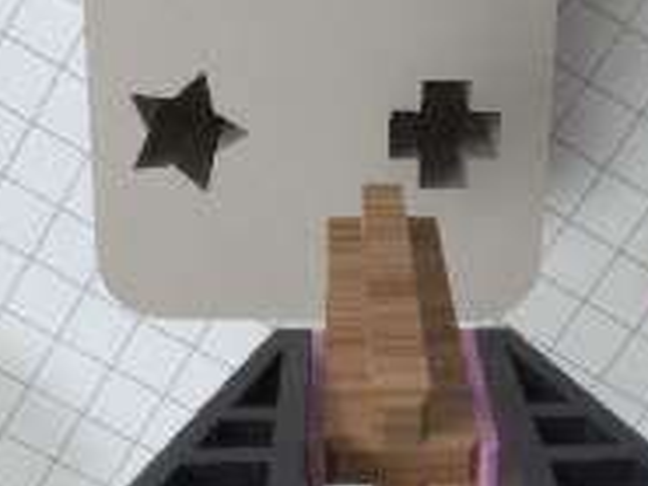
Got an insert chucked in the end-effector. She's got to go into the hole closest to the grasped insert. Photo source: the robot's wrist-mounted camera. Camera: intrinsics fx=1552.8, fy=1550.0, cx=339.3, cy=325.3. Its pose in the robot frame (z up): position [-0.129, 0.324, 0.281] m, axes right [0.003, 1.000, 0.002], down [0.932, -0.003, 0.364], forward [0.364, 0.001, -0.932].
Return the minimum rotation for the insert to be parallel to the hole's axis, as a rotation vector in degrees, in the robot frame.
[0, 0, 0]
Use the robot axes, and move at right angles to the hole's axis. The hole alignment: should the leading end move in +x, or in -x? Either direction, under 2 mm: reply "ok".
-x
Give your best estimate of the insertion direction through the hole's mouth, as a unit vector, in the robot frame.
[0.00, 0.00, -1.00]
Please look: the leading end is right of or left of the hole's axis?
Left
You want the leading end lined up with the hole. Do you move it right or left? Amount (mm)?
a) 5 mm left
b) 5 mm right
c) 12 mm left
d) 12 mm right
d
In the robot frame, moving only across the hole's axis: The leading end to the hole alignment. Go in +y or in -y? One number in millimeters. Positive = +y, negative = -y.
11
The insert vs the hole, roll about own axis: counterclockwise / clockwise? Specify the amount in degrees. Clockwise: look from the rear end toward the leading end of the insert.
Counterclockwise, 1°
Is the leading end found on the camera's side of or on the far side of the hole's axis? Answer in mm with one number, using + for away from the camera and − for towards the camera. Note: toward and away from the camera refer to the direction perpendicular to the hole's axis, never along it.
5
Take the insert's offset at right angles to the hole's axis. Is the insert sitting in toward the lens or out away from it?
out
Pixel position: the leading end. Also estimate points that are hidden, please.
[381, 232]
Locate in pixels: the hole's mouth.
[444, 135]
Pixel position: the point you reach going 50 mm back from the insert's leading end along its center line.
[393, 369]
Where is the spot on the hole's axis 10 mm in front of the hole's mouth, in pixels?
[449, 151]
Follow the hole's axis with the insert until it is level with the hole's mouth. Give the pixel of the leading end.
[377, 181]
